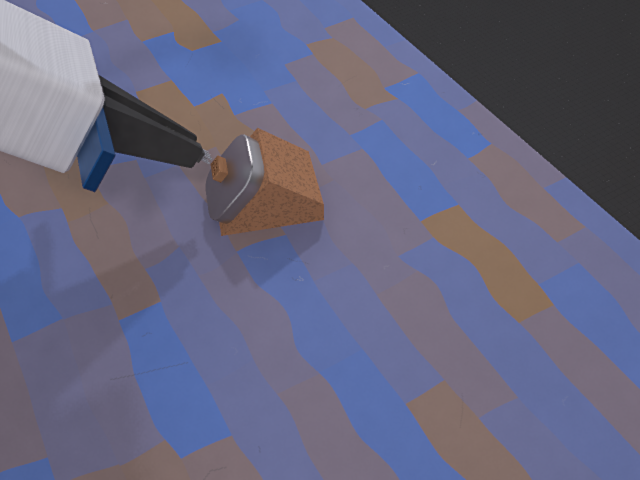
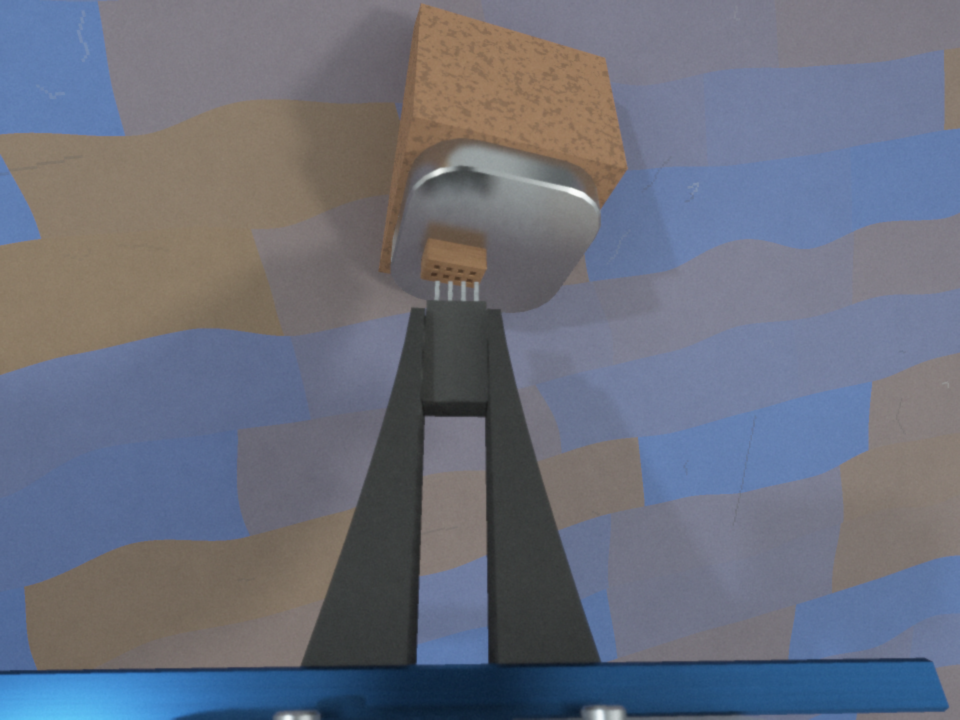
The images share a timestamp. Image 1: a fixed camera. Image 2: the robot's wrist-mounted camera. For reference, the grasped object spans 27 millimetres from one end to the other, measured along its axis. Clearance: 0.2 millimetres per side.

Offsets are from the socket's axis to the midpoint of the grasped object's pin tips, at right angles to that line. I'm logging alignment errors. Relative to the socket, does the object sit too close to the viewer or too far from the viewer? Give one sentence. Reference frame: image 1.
It sits too close to the viewer.
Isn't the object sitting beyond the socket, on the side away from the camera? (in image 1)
No
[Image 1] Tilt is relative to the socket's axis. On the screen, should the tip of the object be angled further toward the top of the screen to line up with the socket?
Yes
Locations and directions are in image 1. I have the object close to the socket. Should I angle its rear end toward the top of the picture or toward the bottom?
Bottom
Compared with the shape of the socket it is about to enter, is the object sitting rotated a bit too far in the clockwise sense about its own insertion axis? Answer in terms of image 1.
No
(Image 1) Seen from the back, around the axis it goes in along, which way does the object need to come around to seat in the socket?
Clockwise
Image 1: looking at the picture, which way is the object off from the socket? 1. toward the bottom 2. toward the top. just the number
2
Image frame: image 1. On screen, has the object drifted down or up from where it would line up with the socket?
Up
